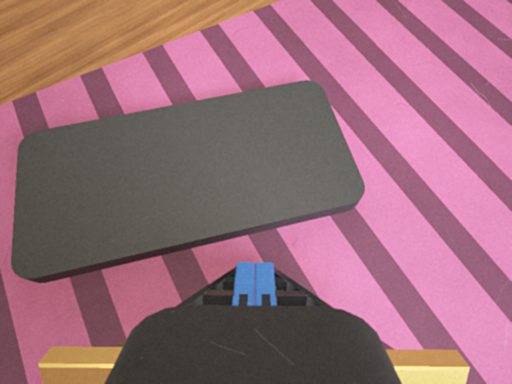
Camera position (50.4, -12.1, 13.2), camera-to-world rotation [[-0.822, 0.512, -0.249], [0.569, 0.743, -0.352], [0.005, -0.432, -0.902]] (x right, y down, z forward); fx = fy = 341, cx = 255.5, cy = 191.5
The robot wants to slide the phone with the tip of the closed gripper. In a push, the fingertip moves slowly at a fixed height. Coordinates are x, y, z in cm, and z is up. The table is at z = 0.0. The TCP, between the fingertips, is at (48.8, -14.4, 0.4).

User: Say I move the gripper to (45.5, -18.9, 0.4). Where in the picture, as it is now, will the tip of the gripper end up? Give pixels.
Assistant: (258, 147)

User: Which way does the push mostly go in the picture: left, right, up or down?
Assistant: up

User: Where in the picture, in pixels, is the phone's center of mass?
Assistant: (188, 170)

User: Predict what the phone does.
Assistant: It slides, and turns counterclockwise by about 30° (seen from above).

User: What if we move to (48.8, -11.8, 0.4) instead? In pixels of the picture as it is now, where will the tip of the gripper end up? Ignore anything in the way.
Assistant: (296, 334)

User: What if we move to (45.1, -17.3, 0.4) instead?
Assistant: (285, 168)

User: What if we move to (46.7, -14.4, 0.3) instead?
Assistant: (297, 244)
